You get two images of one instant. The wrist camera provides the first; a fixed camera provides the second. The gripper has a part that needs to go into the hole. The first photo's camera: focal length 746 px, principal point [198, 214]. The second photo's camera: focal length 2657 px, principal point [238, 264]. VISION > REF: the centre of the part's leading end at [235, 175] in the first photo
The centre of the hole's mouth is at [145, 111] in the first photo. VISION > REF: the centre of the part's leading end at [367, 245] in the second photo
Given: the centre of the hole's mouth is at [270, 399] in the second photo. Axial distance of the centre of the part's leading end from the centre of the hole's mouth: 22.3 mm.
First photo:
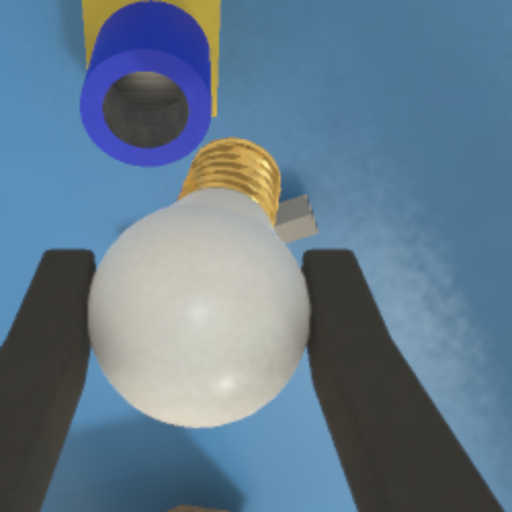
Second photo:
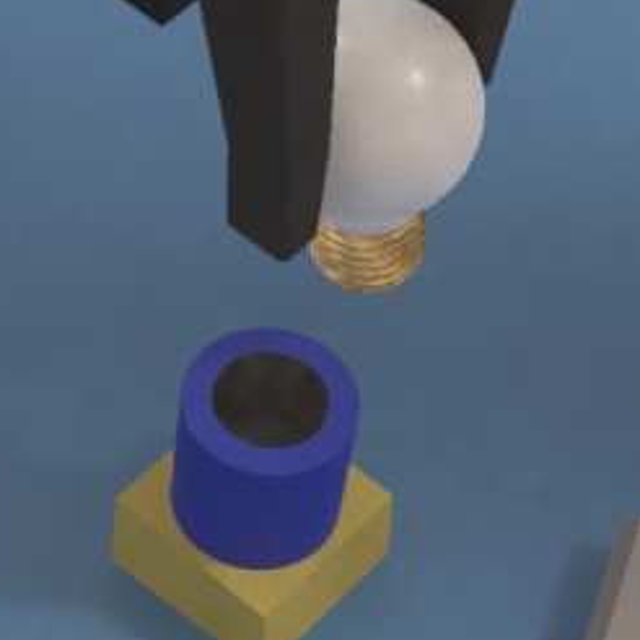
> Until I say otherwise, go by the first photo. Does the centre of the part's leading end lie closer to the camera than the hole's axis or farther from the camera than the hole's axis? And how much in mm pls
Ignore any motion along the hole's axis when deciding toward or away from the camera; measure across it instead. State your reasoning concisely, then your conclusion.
The first photo: leading end at [235, 175], hole at [145, 111]
The second photo: leading end at [367, 245], hole at [270, 399]
Let g be the gap along the axis, d the offset away from the first photo's camera, and s the offset to the right in the first photo
s ≈ 17.5 mm
In the first photo it looks 9.4 mm out along the axis: 0.47 g + 0.87 d - 0.11 s = 9.4
In the second photo it looks 24.3 mm out along the axis: 0.58 g - 0.46 d + 0.67 s = 24.3
Solving: g = 22.4 mm, d = 0.9 mm
So: 0.9 mm farther
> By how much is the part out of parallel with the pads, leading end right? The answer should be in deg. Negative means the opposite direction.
+11
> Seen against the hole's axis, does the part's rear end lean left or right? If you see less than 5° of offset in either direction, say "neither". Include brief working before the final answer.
Leading end at [235, 175]
50 mm back along its center line: [179, 386]
If it were straight, that would be at [251, 391]
The difference has a component of 72.5 px left
At about 7.89 px/mm, that's 72.5 / 7.89 = 9.2 mm
Its rear end leans asin(9.2 / 50) = 11° that way, so its leading end points right
So: left
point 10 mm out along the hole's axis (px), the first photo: [142, 135]
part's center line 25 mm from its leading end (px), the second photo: [367, 153]
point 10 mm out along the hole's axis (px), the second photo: [276, 360]
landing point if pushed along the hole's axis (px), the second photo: [350, 336]
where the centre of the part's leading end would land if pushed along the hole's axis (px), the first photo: [231, 116]
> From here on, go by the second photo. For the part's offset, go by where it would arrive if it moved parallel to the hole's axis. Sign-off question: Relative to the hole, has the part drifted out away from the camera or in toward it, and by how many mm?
Out away from the camera, 14.2 mm
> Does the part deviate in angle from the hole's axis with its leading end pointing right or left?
right
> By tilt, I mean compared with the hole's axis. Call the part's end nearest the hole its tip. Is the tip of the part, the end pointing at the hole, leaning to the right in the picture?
Yes
